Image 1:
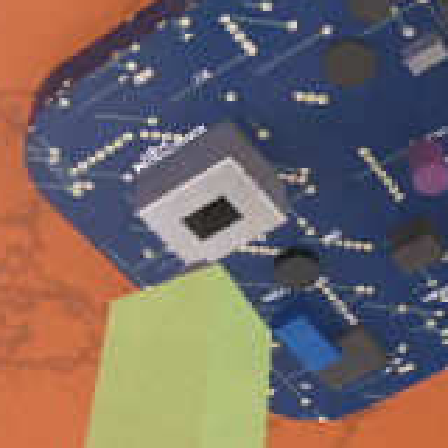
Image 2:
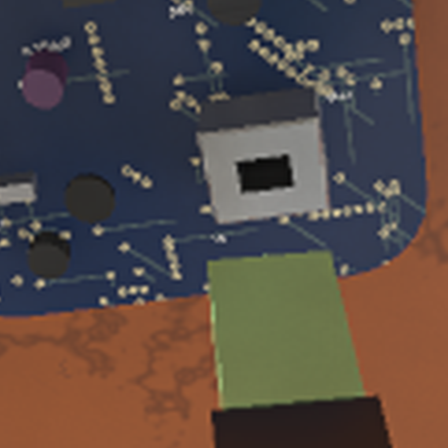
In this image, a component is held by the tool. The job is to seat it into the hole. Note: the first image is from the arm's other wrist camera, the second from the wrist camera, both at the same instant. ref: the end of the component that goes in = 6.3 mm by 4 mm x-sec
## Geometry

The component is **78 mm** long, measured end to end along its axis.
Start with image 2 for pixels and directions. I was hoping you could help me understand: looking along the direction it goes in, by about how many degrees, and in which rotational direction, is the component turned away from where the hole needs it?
7° clockwise
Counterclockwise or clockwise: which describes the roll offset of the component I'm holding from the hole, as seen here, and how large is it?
Clockwise, 7°.
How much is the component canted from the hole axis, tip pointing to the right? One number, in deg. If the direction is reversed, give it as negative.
-6
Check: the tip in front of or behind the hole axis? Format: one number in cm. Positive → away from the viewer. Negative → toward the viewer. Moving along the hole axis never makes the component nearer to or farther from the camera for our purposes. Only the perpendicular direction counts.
0.43
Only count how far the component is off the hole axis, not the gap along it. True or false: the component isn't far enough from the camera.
False
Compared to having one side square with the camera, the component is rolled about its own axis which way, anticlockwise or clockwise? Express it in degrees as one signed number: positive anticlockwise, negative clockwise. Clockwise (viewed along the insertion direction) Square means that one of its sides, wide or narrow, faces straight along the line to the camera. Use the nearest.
-6
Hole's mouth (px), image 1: (212, 218)
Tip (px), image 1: (197, 268)
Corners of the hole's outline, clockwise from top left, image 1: (180, 220), (223, 194), (244, 217), (201, 241)
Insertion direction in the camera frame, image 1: [0.03, -0.72, 0.69]
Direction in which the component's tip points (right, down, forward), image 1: [0.11, -0.76, 0.64]
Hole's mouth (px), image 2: (265, 174)
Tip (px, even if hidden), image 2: (264, 265)
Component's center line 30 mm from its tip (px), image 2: (290, 416)
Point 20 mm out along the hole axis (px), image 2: (263, 260)
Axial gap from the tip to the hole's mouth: 1.43 cm
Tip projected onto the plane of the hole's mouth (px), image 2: (265, 204)
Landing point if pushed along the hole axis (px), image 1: (196, 195)
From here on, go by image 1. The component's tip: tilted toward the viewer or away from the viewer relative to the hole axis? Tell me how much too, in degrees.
Toward, 3 degrees
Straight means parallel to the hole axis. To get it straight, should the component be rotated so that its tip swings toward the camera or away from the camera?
Away from the camera
